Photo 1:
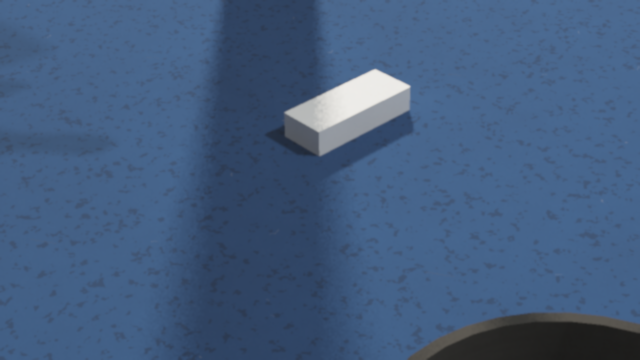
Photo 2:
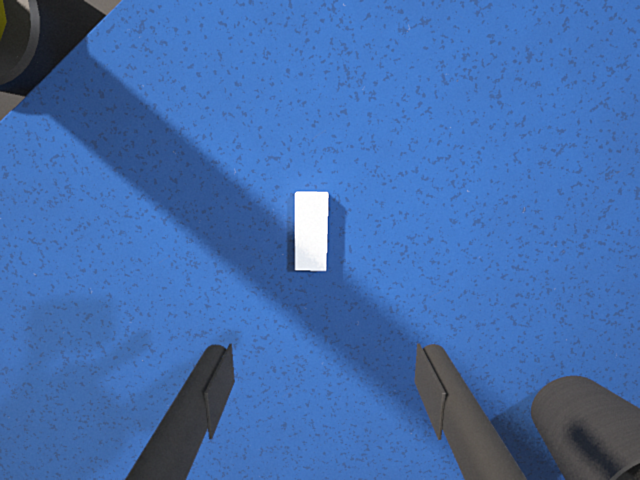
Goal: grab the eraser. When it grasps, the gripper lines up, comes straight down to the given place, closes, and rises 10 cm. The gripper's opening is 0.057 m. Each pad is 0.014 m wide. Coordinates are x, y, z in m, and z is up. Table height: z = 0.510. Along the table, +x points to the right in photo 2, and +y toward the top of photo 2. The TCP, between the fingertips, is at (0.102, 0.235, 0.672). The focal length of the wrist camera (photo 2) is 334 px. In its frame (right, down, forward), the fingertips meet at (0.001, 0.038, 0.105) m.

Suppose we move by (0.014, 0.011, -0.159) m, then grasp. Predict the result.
A finger hits the eraser on the way in.
